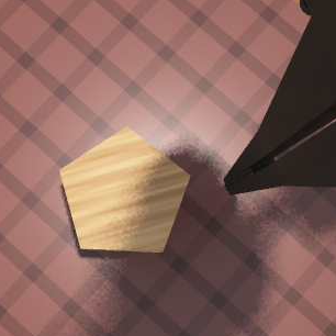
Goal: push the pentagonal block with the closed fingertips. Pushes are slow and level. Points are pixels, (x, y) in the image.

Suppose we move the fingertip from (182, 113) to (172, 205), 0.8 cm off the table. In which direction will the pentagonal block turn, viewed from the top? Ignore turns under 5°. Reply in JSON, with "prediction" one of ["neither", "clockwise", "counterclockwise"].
{"prediction": "clockwise"}
